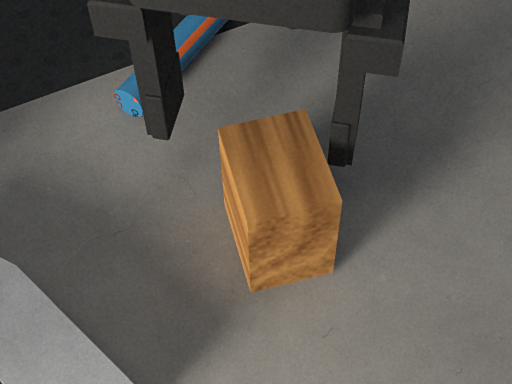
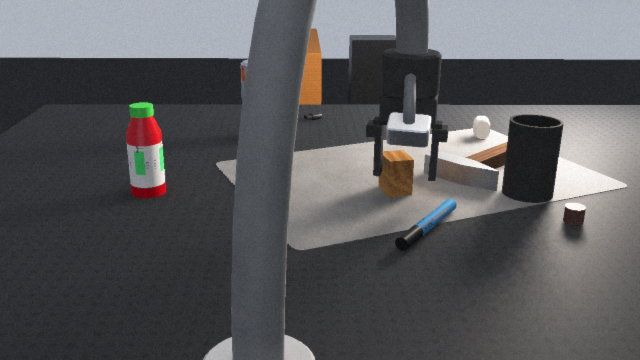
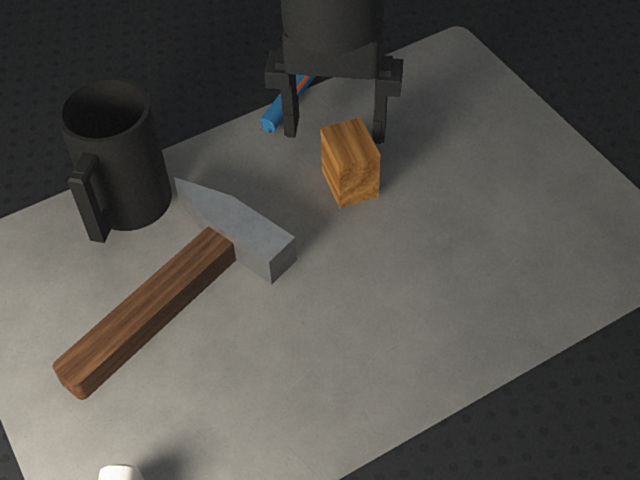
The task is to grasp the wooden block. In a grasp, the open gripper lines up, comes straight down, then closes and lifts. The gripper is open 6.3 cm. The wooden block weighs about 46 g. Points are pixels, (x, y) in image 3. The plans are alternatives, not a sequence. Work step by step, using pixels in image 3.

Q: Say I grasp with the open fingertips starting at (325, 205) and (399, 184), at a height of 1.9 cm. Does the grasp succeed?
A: Way in: clear.
The fingers overlap it by 3.3 cm from their tips.
Width at the pads: 3.3 cm
Once gripped, the pads press on it head-on.
Weight: about 46 g
Center of mass: (350, 163), 2.1 cm horizontally from the middle of where it's gripped
The pads can hold that.
Answer: Yes

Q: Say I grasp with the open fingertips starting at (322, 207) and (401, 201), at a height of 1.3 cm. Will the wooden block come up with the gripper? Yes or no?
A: Way in: clear.
The fingers overlap it by 3.8 cm from their tips.
They meet a corner or a slope.
That's too steep for friction to hold.
Answer: No

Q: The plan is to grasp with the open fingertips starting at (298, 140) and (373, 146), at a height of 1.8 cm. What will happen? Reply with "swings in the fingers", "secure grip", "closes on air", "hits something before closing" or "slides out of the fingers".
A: Way in: clear.
The fingers overlap it by 3.4 cm from their tips.
They meet a corner or a slope.
That's too steep for friction to hold.
Answer: slides out of the fingers

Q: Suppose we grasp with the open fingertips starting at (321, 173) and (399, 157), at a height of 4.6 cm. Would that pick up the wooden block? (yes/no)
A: Way in: clear.
The fingers overlap it by 0.5 cm from their tips.
Width at the pads: 3.4 cm
Once gripped, the pads press on it head-on.
Weight: about 46 g
Center of mass: (350, 163), 1.8 cm horizontally from the middle of where it's gripped
The pads can hold that.
Answer: yes

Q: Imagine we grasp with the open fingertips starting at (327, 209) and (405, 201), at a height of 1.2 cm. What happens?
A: Way in: clear.
The fingers overlap it by 3.9 cm from their tips.
They only catch its edge, so the first finger pushes it aside.
Answer: A finger catches its edge, and pushes it aside.

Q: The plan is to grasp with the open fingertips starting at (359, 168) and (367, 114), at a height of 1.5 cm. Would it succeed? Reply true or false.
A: Way in: a finger hits the wooden block at (373, 145).
Answer: false
